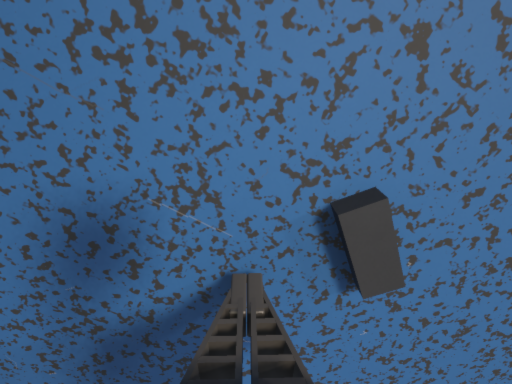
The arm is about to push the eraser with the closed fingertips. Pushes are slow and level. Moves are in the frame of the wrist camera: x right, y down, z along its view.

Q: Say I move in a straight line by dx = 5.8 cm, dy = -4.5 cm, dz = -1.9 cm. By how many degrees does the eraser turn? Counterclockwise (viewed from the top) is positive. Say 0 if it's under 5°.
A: -51

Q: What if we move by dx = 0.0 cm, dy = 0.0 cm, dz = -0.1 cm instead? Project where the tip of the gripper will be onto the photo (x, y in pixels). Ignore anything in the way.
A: [246, 286]
